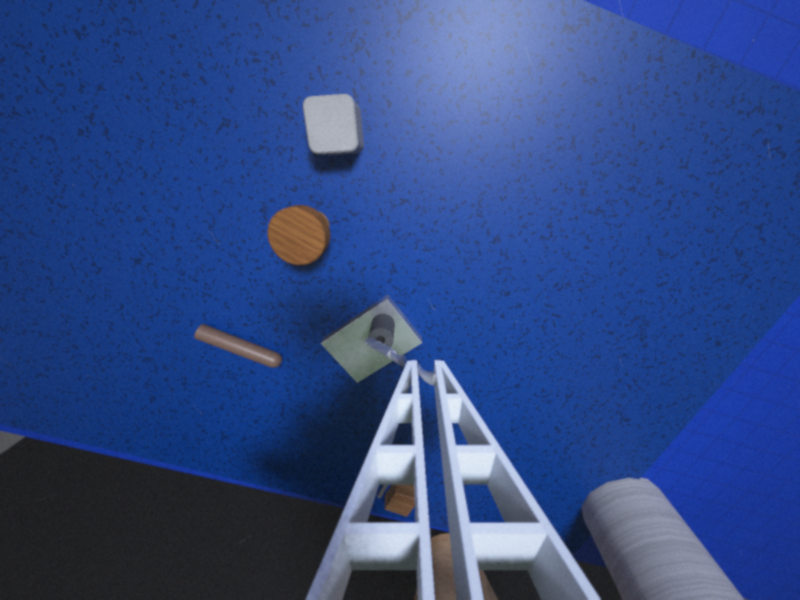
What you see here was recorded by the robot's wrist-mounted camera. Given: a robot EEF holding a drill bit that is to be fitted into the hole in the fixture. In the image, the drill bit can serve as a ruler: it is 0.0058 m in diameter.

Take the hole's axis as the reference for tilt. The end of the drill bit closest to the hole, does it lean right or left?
It leans left.

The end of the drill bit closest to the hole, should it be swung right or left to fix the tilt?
It should be swung right.

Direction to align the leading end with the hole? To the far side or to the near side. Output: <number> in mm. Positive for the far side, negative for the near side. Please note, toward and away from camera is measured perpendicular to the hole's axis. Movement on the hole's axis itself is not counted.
1

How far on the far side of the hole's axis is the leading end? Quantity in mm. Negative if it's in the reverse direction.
-1

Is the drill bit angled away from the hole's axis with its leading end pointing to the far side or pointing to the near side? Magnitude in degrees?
21° to the far side

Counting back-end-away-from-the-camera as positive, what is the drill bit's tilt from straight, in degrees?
-21 degrees
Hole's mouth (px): (380, 339)
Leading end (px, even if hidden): (369, 341)
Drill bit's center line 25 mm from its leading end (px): (385, 350)
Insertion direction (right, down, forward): [0.02, -0.38, 0.92]
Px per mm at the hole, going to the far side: 1.3
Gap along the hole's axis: 6 mm
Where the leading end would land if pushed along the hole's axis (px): (370, 336)
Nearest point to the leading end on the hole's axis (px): (379, 344)
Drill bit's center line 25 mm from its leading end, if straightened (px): (364, 362)
